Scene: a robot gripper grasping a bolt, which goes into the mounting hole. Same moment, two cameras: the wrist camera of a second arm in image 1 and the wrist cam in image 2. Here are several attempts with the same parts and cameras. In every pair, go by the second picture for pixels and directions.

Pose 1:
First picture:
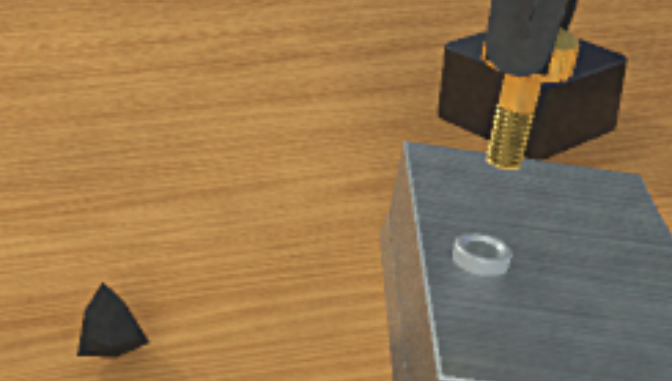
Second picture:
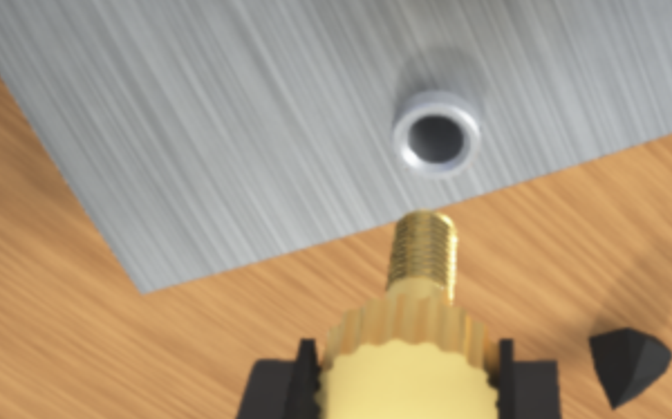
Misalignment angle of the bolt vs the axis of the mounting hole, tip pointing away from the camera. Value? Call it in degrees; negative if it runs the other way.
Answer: 0.0
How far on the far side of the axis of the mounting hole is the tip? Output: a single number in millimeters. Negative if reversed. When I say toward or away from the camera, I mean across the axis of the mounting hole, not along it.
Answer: 0
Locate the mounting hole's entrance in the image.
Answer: [434, 143]
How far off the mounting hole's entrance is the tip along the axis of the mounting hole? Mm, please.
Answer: 21 mm

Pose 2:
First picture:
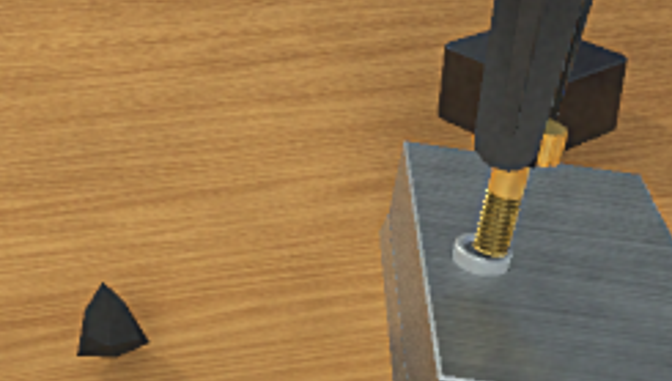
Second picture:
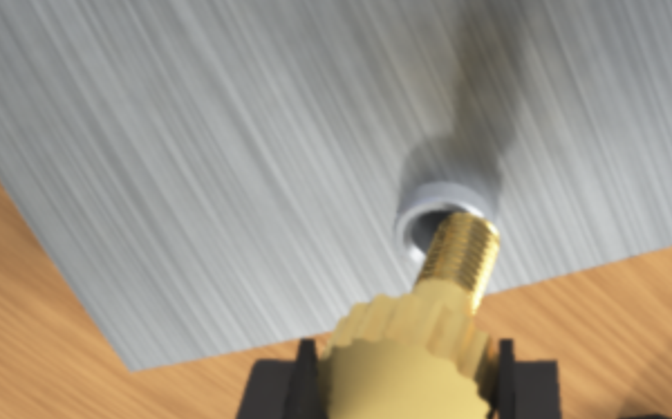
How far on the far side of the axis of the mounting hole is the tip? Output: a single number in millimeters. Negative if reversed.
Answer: -3
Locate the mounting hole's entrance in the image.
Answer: [442, 240]
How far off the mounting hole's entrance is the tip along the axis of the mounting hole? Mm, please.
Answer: 2 mm

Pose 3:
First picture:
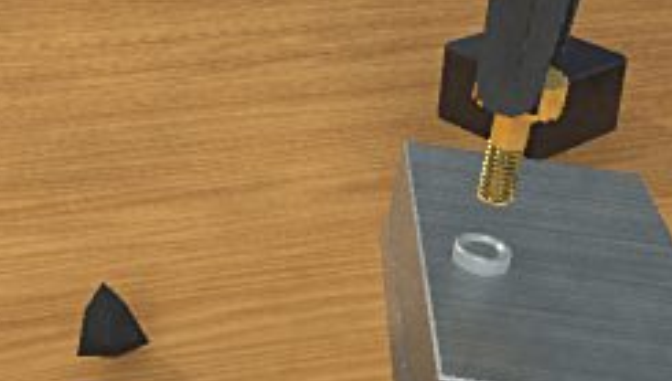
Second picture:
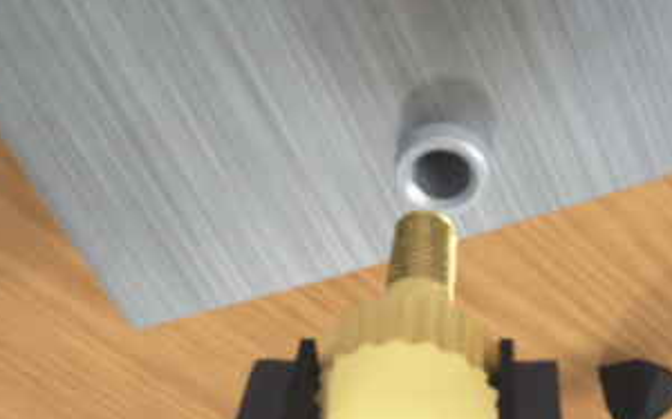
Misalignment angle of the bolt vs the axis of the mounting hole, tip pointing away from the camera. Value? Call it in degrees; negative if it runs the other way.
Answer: 0.0
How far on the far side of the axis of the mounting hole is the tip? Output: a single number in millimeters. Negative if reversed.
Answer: 0
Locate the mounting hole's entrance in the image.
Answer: [440, 178]
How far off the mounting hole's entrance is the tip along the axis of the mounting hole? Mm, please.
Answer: 12 mm

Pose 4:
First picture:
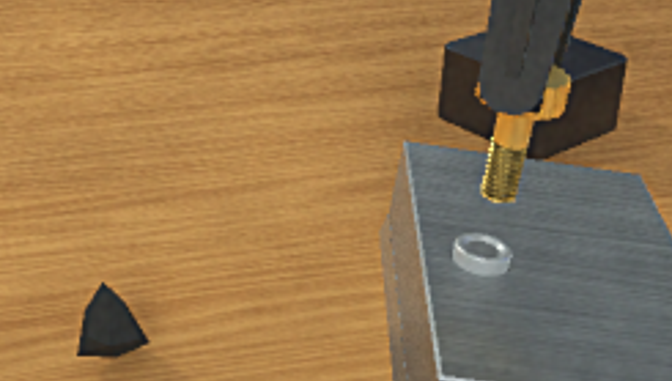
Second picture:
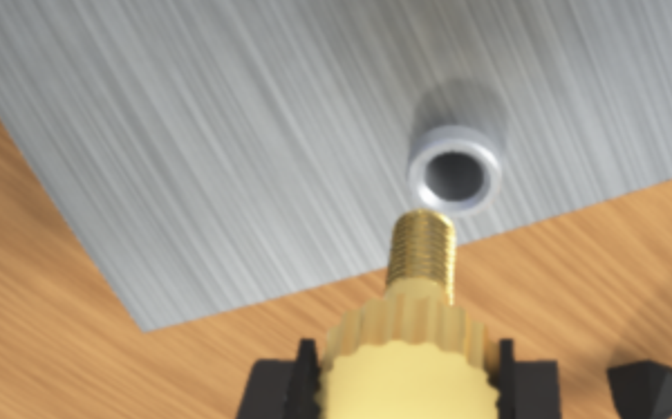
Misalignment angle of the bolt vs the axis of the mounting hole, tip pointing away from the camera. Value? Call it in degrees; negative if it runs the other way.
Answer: -0.1
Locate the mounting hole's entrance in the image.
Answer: [453, 181]
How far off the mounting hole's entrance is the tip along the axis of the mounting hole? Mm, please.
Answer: 12 mm
